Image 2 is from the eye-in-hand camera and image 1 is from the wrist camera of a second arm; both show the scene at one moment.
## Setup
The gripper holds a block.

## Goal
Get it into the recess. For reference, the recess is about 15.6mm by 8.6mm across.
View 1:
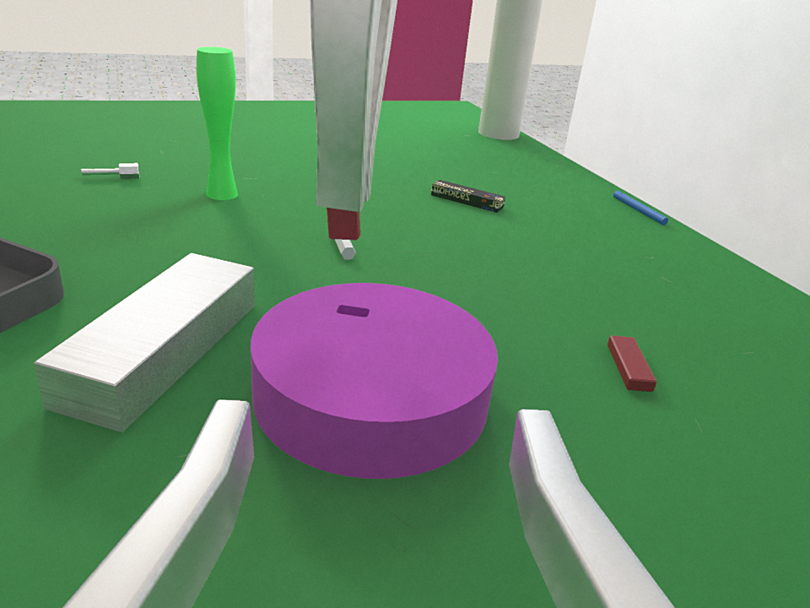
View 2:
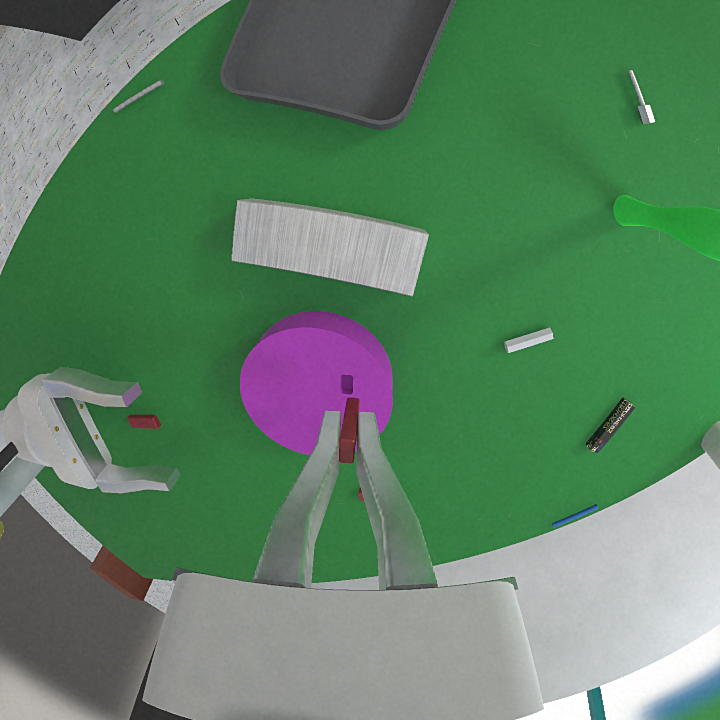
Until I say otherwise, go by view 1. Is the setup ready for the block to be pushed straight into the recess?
No. Swing the block's rear end 5.9° to the right and 2.3° nearer to the camera, pivoting on its tip. Shift the block 5.9 mm to the right and 8.6 mm nearer to the camera. Then push it straight in.

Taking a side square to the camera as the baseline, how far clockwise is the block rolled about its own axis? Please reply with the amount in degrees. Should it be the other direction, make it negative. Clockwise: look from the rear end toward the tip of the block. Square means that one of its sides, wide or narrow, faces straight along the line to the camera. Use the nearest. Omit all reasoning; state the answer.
+13.9
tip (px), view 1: (344, 237)
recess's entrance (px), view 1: (353, 311)
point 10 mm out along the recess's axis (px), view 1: (354, 293)
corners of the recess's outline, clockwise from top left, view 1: (339, 304), (370, 309), (367, 317), (335, 313)
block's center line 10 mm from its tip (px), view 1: (343, 217)
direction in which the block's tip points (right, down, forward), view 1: [0.01, 0.88, 0.47]
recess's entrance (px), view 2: (346, 384)
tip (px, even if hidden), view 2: (352, 407)
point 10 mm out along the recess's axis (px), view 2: (344, 393)
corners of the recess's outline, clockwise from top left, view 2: (340, 374), (353, 375), (352, 394), (340, 393)
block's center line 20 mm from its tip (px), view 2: (350, 427)
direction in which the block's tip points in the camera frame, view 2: [0.05, -0.38, 0.92]
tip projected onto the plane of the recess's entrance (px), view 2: (358, 376)
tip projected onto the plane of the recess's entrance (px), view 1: (341, 301)
